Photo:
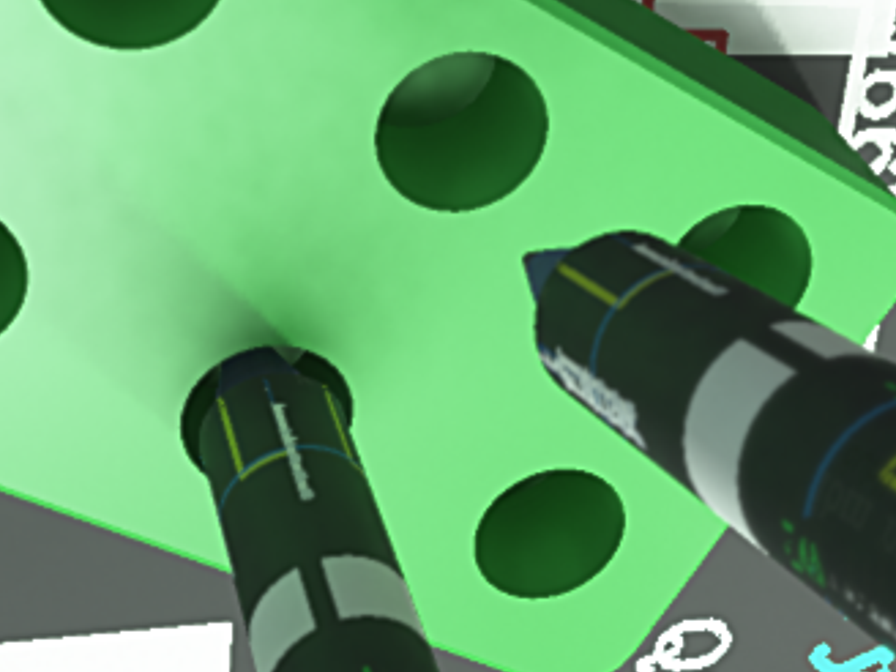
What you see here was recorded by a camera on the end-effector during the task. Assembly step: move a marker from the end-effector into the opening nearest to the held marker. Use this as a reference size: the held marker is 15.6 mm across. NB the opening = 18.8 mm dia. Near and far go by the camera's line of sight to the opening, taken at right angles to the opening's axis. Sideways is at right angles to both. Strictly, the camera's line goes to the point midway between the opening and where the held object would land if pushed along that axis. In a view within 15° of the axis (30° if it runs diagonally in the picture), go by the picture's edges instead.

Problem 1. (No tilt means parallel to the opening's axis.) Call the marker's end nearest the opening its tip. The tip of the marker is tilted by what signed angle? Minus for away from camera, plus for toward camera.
-13°
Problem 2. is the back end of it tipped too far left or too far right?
right
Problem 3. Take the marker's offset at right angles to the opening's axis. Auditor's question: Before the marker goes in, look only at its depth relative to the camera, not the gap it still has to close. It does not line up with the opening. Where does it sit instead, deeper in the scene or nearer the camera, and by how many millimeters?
Deeper in the scene, 0.6 mm
